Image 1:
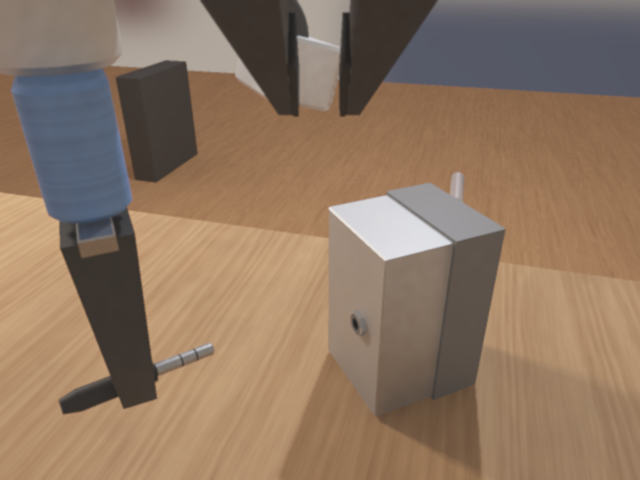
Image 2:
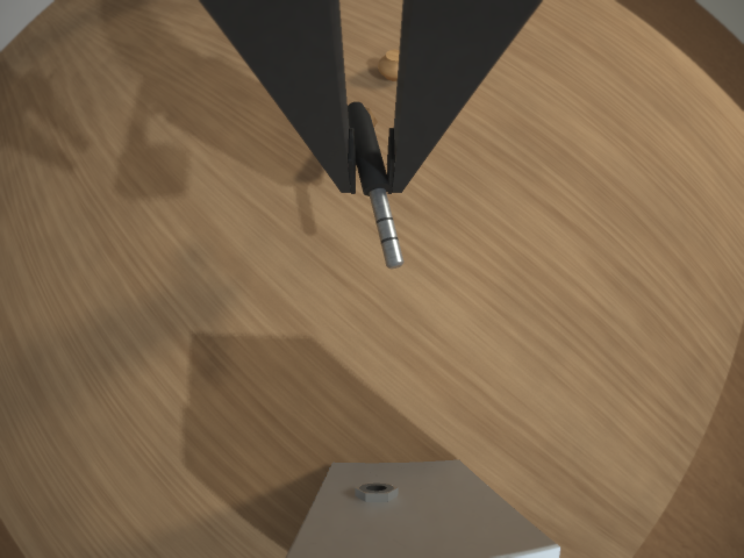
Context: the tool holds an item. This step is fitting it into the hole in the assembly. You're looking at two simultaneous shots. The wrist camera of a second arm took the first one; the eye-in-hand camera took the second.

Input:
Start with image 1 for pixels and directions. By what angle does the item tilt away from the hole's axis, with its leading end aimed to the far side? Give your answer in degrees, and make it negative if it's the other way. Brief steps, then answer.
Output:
If it were straight, the item would be seen about 83° from end-on
It's seen about 71° from end-on
Its back end leans 83 - 71 = 12° to the near side, so its leading end points to the far side
Final answer: +12
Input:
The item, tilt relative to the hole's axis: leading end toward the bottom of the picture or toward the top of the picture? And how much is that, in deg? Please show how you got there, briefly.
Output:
Leading end at (212, 348)
50 mm back along its center line: (110, 387)
If it were straight, that would be at (106, 378)
The difference has a component of 10.4 px toward the bottom of the picture
At about 2.23 px/mm, that's 10.4 / 2.23 = 4.7 mm
Its back end leans asin(4.7 / 50) = 5° that way, so its leading end points toward the top of the picture
Final answer: 5° up
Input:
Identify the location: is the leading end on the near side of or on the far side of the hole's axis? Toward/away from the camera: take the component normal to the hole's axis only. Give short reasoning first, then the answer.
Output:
Image 1: leading end at (212, 348), hole at (355, 324)
Image 2: leading end at (395, 267), hole at (376, 488)
Let g be the gap along the axis, d the offset away from image 1's camera, and s the offset downward in image 1
s ≈ -8.8 mm
In image 1 it looks 71.7 mm out along the axis: 0.92 g + 0.38 d + 0.01 s = 71.7
In image 2 it looks 6.8 mm across the axis (right is positive): 0.74 d - 0.67 s = 6.8
Solving: g = 77.5 mm, d = 1.2 mm
Final answer: far side
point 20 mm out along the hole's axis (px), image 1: (322, 334)
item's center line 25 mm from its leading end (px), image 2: (379, 202)
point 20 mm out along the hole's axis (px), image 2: (376, 433)
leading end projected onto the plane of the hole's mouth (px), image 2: (397, 492)
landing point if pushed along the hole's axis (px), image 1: (350, 308)
